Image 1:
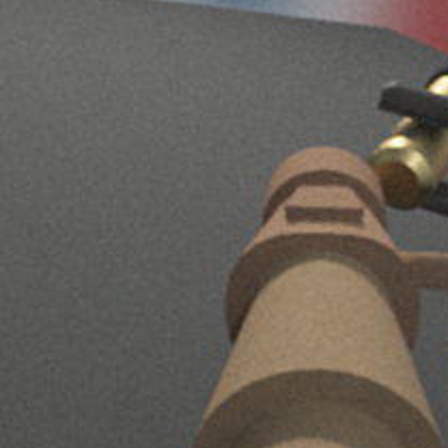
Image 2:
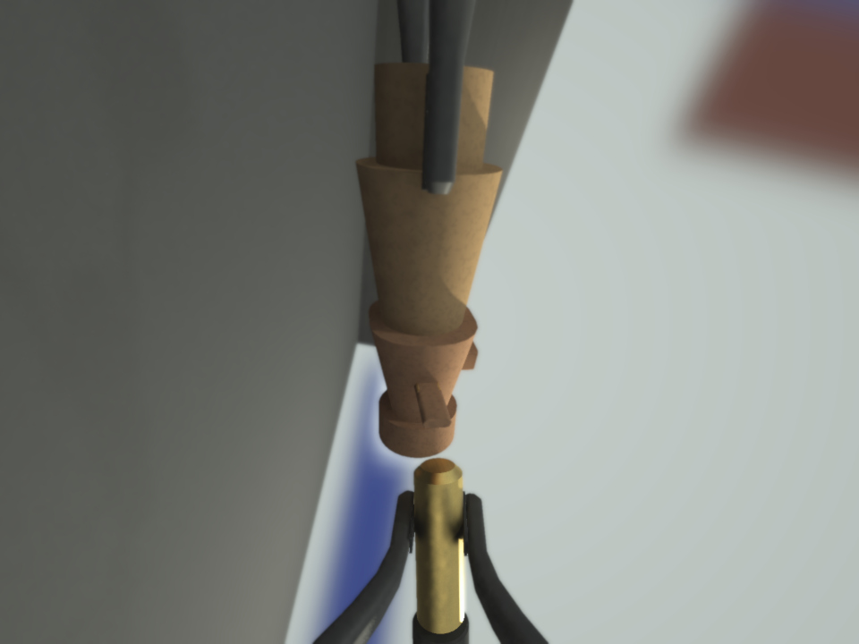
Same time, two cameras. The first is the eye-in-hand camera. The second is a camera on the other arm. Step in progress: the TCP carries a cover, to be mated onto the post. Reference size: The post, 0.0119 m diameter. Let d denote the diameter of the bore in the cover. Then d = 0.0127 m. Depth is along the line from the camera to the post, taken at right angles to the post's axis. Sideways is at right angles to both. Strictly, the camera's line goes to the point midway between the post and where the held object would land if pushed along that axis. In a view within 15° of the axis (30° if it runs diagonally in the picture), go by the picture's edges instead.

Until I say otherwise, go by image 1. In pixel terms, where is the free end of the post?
[396, 182]
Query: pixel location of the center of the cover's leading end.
[324, 200]
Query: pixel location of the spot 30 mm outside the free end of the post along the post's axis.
[332, 267]
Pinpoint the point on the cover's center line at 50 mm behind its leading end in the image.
[320, 386]
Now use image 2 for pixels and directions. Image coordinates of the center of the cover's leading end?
[416, 431]
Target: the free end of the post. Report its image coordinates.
[437, 465]
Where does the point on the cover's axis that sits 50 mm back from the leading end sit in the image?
[425, 246]
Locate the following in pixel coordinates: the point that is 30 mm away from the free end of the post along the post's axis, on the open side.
[435, 341]
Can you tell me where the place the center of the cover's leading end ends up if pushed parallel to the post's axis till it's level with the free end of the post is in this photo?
[416, 447]
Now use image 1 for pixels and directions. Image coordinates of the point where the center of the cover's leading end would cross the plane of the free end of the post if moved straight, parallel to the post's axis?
[334, 189]
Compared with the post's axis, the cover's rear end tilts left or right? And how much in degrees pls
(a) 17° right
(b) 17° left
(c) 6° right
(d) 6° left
a
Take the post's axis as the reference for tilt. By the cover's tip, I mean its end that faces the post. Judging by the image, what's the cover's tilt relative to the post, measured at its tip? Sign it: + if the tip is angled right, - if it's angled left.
-17°
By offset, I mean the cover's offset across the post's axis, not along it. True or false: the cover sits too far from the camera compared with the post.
True
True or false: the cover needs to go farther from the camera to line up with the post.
False
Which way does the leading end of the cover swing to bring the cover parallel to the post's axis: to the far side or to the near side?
near side
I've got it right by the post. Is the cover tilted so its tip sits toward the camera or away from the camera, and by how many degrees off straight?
Tip away from the camera, 12°
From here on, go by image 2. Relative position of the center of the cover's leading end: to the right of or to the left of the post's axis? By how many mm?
left, 5 mm
